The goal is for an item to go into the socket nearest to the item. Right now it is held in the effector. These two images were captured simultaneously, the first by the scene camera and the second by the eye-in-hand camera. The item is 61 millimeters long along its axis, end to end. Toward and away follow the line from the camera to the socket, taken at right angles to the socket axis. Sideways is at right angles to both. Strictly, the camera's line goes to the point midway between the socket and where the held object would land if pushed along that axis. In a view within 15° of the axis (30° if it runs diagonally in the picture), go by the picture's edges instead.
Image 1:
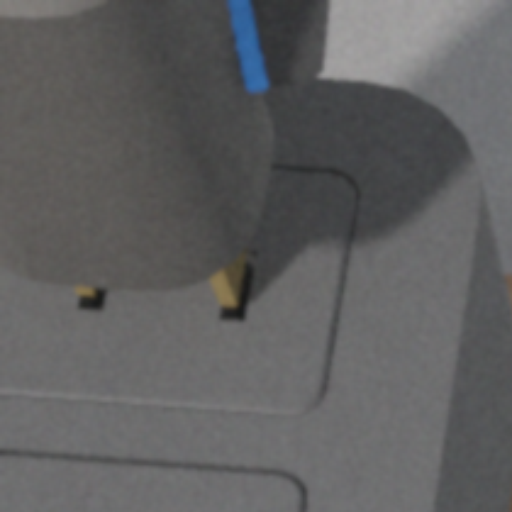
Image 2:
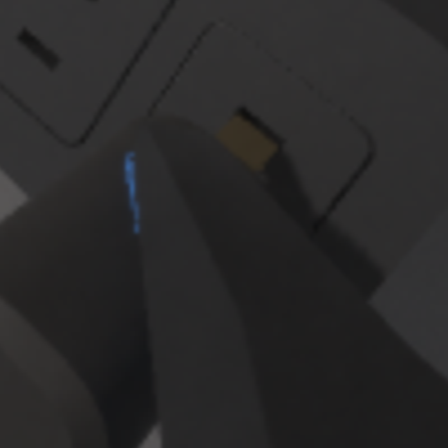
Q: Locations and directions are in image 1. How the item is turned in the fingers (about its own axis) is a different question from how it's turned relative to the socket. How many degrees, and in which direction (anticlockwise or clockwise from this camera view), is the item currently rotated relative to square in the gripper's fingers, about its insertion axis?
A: 14°, clockwise
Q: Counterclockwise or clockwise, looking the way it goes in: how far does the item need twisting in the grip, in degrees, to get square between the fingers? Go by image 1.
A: counterclockwise, 14 degrees
